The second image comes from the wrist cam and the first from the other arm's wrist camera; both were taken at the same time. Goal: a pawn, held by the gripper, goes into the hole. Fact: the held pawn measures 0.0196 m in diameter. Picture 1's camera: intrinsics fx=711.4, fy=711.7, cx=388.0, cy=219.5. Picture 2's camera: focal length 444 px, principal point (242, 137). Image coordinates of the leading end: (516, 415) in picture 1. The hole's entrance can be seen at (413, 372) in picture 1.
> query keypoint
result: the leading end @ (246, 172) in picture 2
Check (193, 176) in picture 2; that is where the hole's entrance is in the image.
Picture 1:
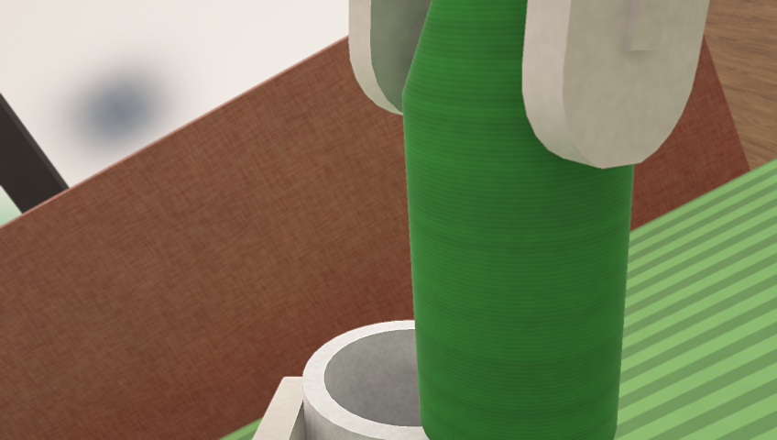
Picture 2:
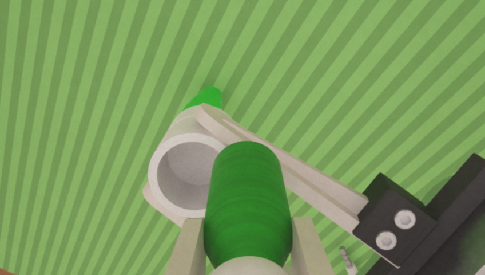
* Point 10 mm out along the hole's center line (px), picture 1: (412, 295)
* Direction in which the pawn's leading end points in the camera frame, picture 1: [0.06, 0.93, 0.37]
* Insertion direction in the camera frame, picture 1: [0.02, 0.94, 0.34]
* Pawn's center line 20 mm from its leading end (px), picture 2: (247, 207)
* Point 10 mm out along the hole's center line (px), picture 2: (189, 190)
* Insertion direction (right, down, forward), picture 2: [0.00, -0.29, 0.96]
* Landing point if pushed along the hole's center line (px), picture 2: (246, 170)
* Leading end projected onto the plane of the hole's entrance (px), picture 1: (515, 432)

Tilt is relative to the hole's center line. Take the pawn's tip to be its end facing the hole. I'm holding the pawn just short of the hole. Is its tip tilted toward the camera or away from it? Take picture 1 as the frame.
Away from the camera.

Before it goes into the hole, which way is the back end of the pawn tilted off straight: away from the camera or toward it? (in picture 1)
The back end is tilted 2° toward the camera.

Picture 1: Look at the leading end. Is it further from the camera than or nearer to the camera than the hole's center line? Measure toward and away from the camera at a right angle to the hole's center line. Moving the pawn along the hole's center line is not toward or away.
Nearer

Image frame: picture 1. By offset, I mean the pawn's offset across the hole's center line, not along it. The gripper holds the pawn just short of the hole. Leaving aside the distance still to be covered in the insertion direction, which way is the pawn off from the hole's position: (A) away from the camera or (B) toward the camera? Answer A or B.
B

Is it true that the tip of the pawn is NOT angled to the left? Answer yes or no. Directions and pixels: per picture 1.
yes

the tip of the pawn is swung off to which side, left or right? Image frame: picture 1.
right

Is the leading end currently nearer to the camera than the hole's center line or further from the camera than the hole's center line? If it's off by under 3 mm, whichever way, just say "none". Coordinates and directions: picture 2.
Nearer

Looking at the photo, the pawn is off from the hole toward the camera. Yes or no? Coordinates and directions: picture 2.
Yes
